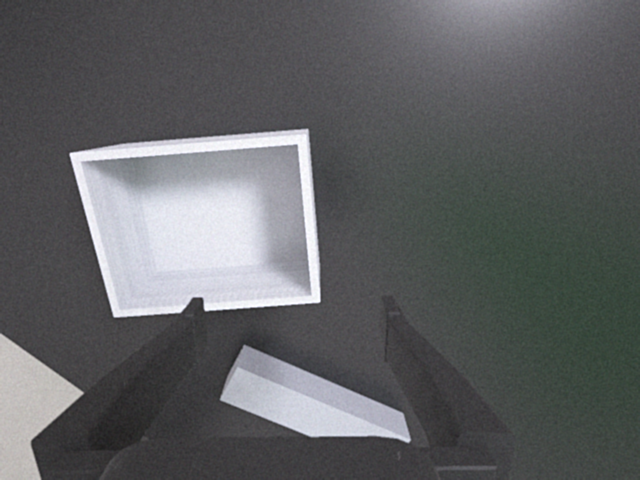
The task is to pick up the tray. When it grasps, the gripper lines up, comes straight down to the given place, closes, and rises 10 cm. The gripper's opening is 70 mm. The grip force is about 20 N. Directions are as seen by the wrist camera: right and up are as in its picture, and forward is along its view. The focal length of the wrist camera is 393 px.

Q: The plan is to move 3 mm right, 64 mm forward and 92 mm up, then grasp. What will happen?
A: A finger hits the tray on the way in.
